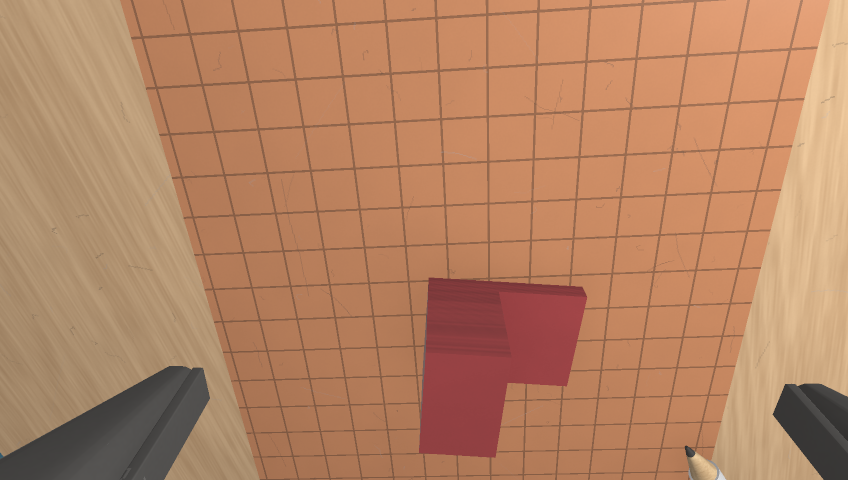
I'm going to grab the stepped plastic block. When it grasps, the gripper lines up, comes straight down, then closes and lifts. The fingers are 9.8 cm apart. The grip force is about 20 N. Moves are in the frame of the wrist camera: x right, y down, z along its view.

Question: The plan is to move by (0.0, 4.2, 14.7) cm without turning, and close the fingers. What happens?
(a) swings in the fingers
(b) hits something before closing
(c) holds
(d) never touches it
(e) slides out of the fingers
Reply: c

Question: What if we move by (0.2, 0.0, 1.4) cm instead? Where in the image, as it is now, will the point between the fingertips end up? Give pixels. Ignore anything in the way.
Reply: (489, 369)

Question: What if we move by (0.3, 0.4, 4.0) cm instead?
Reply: (479, 360)

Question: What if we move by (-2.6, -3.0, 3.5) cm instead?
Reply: (364, 223)

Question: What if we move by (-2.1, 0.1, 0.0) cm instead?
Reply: (367, 394)

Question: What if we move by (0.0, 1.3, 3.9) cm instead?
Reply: (469, 394)

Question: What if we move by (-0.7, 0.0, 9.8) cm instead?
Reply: (435, 311)

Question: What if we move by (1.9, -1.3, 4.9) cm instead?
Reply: (537, 286)
